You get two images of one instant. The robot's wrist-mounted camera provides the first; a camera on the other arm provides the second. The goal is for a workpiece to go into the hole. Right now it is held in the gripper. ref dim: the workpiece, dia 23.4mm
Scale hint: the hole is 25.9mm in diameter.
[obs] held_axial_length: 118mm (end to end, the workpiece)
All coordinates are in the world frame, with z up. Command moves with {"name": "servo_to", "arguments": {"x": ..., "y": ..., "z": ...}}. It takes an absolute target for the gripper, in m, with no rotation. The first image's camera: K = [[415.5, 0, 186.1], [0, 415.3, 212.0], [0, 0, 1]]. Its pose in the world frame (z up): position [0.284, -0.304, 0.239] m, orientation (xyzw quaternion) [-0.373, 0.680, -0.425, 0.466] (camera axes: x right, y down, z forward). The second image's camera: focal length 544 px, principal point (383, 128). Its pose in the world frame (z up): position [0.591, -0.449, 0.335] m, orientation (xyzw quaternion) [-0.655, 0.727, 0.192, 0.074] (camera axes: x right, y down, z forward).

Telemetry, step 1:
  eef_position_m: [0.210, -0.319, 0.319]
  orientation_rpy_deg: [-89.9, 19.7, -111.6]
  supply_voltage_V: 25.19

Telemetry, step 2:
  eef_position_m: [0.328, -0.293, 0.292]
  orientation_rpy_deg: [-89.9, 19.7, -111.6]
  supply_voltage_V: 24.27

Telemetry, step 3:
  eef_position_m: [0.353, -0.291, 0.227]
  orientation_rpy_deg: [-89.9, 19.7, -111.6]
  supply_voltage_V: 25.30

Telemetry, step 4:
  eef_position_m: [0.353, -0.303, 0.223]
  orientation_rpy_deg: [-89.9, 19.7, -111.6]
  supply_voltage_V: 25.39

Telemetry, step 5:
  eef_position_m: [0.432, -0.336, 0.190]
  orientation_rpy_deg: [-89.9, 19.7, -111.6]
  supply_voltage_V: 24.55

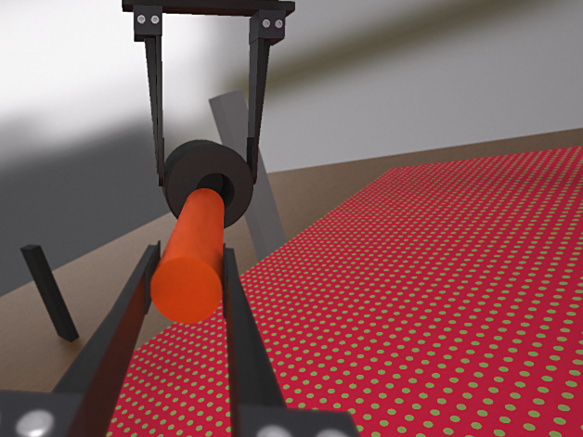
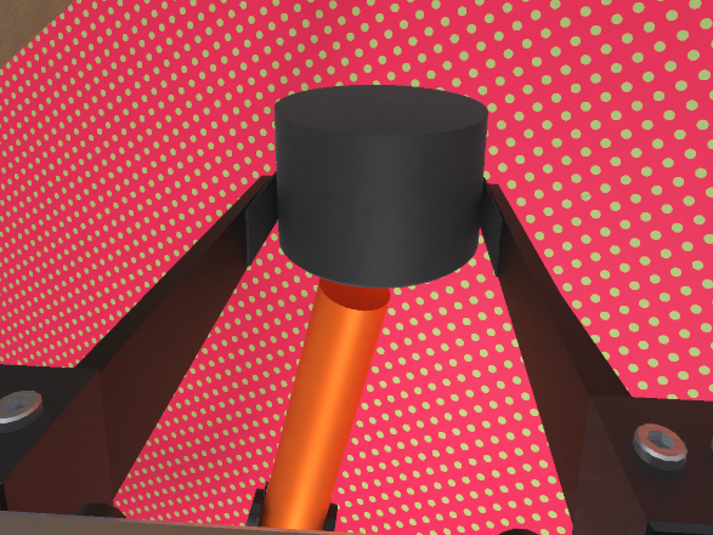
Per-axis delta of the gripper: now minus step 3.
[0.079, -0.045, -0.037]

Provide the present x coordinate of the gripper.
0.432
